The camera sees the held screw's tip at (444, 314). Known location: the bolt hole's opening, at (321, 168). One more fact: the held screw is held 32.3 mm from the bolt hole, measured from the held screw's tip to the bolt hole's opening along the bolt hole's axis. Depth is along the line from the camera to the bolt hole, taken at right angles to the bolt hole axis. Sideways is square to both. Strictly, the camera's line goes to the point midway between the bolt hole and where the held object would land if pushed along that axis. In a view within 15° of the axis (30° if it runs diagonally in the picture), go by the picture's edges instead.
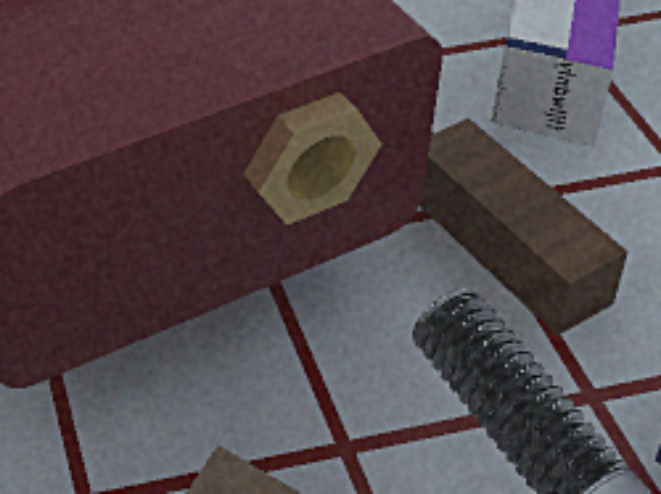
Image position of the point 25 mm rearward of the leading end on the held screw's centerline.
(568, 464)

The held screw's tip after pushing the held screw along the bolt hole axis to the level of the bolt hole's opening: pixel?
(314, 168)

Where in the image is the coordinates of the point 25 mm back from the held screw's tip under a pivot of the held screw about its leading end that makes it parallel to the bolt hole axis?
(569, 457)

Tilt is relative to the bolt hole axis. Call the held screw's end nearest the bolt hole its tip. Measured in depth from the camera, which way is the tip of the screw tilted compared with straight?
Toward the camera

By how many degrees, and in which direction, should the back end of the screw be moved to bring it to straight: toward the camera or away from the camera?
4°, toward the camera

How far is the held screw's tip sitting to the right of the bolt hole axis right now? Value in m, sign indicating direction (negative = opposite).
-0.0008

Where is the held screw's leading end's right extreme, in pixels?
(475, 289)

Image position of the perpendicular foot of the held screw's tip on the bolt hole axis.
(451, 313)

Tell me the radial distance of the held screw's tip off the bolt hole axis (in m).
0.0014 m
